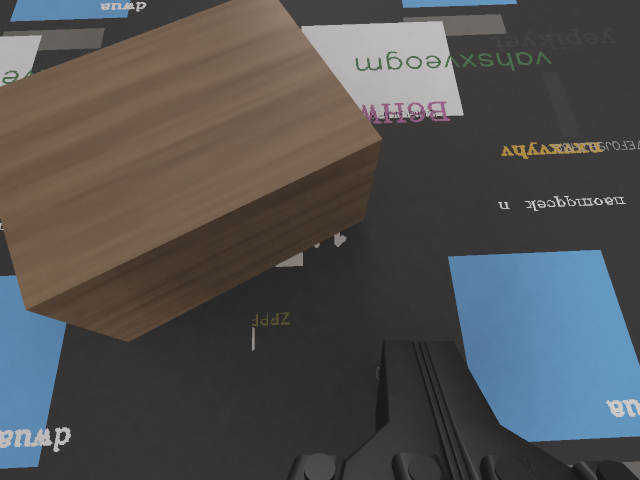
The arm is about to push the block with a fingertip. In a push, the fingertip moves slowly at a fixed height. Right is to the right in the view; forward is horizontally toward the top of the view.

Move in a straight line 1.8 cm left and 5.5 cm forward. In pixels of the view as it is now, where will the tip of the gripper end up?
(331, 176)

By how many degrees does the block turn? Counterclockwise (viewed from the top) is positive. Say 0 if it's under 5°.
22

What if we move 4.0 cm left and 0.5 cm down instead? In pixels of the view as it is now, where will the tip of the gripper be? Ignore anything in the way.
(245, 381)
